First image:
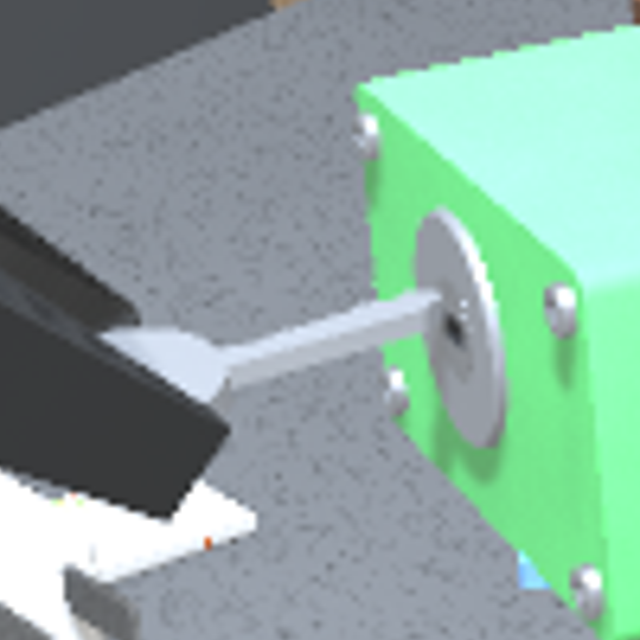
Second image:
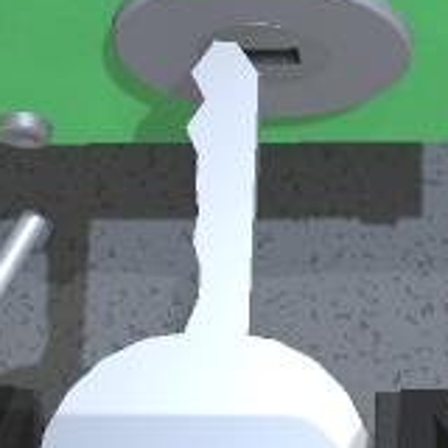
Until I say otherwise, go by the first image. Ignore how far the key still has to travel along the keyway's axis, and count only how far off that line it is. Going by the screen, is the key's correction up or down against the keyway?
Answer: The correction is down on the screen.

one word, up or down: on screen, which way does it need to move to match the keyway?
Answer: down

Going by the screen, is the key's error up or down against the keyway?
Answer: The error is up on the screen.

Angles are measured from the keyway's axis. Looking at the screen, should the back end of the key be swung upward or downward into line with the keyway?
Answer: upward

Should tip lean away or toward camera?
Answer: away

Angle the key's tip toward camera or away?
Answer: away

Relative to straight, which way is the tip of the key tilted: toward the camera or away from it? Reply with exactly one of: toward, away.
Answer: toward

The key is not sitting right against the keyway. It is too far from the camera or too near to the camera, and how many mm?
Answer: Too far from the camera, by 2 mm.

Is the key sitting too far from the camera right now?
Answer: Yes
